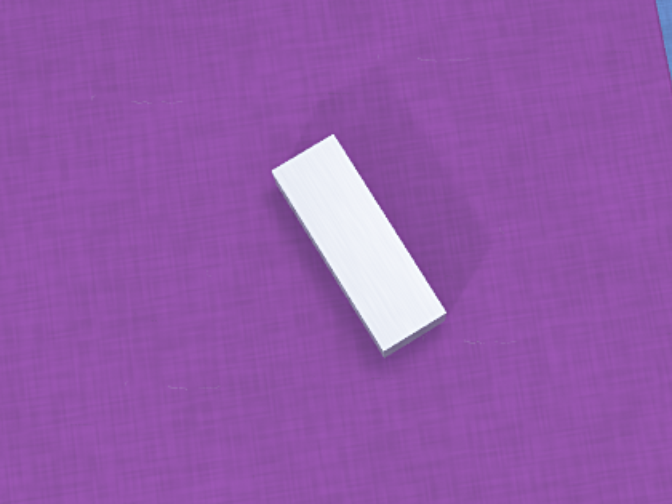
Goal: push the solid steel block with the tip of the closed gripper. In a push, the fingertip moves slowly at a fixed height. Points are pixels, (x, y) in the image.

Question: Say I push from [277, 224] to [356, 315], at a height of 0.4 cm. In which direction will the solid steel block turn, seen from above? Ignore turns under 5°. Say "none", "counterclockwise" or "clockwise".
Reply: none
